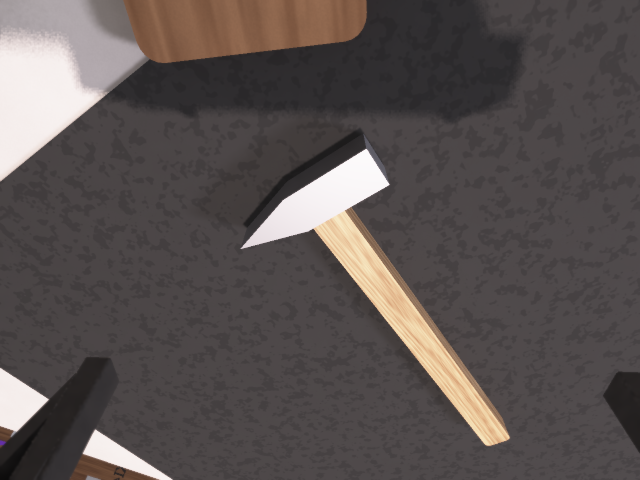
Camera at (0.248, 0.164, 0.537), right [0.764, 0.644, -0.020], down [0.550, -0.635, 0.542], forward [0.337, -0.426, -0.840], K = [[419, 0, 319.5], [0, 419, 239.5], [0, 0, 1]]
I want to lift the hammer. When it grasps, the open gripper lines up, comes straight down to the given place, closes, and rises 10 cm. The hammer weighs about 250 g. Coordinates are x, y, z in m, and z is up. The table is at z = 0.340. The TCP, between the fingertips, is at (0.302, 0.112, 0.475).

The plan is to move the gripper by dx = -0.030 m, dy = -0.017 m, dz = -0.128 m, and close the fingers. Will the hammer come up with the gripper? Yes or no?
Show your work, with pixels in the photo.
Open fingertips: (159, 141) and (388, 146)
Their height above the table: 0.007 m
Way in: clear.
The fingers overlap it by 0.013 m from their tips.
They only catch its edge, so the first finger pushes it aside.
Answer: No
